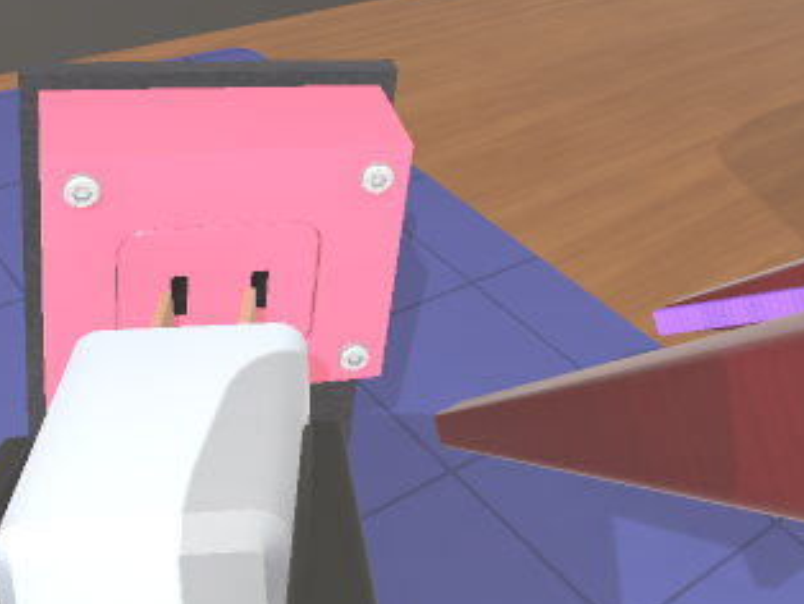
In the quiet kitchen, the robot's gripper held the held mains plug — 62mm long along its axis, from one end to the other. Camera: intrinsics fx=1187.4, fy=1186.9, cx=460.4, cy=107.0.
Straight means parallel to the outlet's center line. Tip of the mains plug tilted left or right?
Right

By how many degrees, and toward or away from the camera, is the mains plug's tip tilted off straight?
10.6 degrees, away from the camera.

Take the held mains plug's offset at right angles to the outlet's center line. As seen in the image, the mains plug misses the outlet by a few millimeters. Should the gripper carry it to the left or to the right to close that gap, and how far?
To the right, 1.8 mm

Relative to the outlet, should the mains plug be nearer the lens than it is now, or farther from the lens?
Farther

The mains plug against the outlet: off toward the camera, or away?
toward the camera

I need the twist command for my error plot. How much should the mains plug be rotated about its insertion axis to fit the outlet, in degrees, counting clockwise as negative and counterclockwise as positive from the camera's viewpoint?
-6.9°

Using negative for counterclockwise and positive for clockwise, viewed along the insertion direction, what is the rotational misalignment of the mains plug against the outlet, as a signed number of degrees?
-6.9°
